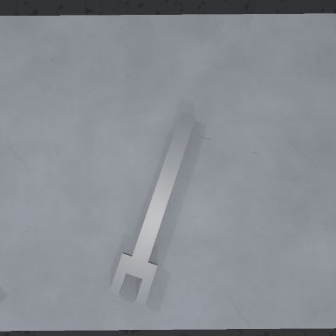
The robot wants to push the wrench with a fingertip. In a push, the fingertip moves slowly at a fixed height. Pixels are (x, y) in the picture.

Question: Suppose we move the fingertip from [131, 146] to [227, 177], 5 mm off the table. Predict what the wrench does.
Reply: It slides, and turns clockwise by about 35° (seen from above).
